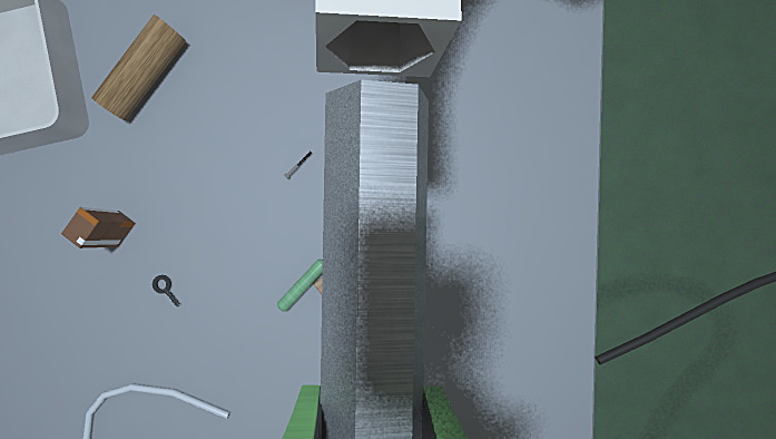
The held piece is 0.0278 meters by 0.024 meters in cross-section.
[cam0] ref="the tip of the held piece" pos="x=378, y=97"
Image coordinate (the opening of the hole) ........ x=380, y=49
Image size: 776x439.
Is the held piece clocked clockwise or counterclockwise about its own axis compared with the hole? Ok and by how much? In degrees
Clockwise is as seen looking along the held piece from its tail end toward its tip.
6.0 deg clockwise
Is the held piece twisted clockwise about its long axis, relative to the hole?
Yes
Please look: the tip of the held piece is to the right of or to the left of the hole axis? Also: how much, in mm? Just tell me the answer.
1 mm left
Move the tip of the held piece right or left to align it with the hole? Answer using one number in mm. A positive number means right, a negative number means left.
1
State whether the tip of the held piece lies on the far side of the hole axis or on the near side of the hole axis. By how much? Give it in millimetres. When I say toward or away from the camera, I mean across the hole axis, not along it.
4 mm to the far side
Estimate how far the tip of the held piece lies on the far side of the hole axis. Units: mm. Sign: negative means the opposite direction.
4
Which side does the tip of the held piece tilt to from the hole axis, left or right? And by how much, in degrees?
0.8 deg right
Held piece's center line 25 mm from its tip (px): x=376, y=192
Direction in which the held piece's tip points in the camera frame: [0.02, -1.00, 0.00]
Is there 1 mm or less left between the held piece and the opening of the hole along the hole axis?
No
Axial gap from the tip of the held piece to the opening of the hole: 11 mm
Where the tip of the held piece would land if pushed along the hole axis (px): x=378, y=56
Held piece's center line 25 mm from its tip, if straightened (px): x=377, y=191
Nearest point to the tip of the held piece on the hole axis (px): x=380, y=91
